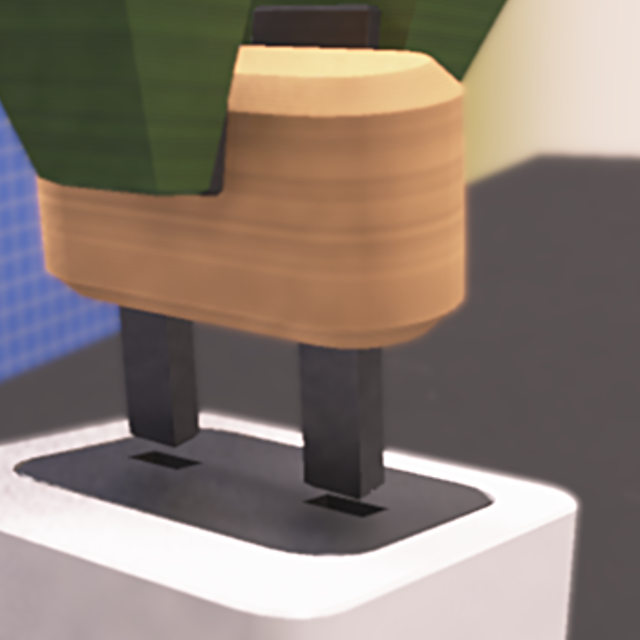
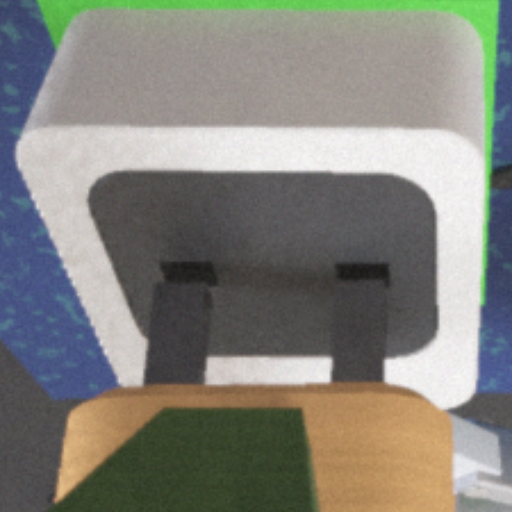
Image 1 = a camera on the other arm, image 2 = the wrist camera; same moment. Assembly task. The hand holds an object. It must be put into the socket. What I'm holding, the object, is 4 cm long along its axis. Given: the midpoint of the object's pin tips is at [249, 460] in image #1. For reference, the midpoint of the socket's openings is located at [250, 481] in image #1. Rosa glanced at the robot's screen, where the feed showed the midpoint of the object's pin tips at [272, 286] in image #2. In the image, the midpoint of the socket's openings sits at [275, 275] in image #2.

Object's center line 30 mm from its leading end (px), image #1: [233, 162]
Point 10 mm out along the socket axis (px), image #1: [255, 381]
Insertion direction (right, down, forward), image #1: [-0.04, 0.99, 0.14]
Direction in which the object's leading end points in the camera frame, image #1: [0.08, 0.95, 0.31]
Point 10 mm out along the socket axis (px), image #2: [266, 335]
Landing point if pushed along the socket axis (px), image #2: [274, 275]
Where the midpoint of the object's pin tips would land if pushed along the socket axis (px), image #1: [248, 481]
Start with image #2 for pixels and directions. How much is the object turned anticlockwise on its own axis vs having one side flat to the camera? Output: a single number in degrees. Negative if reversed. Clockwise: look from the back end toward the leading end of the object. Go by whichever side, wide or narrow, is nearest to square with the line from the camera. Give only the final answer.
11
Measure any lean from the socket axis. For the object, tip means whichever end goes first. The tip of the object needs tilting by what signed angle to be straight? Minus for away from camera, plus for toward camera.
-11°
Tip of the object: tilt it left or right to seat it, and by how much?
Right by 5°
